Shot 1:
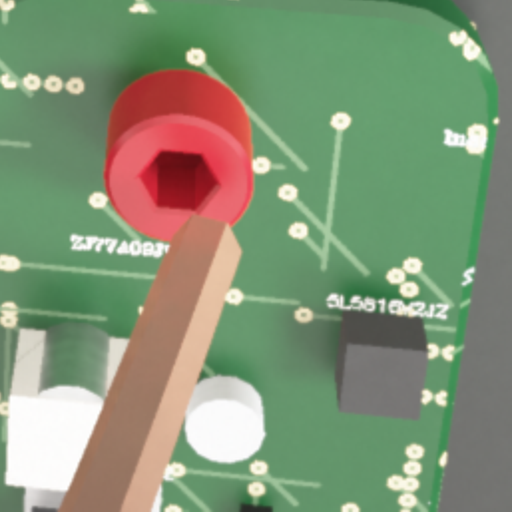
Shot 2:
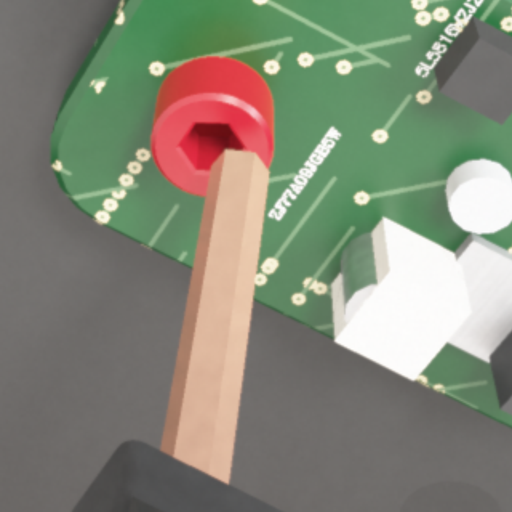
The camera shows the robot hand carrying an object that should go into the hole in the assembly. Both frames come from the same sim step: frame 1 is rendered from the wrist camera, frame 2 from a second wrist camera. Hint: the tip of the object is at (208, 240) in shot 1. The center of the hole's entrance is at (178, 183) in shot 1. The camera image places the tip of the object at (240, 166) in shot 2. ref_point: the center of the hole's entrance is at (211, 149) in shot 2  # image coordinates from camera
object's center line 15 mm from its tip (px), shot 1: (148, 397)
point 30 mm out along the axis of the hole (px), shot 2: (191, 432)
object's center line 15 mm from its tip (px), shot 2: (215, 328)
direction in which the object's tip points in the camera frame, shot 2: [0.17, -0.59, 0.79]
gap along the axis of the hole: 3.8 mm
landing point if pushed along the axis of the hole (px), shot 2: (241, 139)
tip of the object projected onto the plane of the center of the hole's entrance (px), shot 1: (207, 206)
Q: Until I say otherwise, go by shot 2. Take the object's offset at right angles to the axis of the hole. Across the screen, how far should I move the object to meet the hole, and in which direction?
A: 2.3 mm to the left
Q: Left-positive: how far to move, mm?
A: 2.3 mm
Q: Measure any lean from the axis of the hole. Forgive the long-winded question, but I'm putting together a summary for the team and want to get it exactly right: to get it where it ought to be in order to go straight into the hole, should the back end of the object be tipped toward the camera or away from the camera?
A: Toward
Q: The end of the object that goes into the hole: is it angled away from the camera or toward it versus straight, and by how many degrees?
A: Toward the camera, 12°
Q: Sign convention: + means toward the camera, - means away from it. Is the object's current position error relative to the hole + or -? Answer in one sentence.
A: The error is +.
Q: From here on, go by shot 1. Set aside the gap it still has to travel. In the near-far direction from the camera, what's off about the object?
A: It's too far from the camera.
